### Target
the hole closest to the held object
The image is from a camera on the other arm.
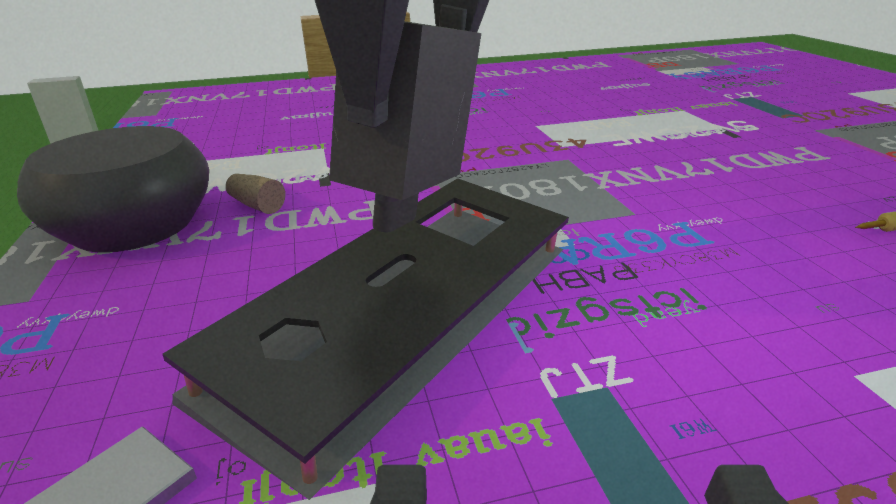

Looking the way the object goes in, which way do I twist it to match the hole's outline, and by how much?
Clockwise, 10°

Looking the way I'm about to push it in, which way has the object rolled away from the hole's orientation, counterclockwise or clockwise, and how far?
Counterclockwise, 10°.

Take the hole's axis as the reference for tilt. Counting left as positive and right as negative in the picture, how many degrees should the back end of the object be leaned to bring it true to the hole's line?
6°

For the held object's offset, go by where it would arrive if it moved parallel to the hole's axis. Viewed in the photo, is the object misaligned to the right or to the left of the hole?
Right

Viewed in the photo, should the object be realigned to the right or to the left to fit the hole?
Left

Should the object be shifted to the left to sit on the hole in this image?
Yes

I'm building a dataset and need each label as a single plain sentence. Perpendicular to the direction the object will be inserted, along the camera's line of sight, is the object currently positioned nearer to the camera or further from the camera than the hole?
It is positioned further from the camera.

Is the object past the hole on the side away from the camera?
Yes

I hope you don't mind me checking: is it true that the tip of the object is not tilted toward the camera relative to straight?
No

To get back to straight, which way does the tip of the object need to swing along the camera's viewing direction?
Away from the camera
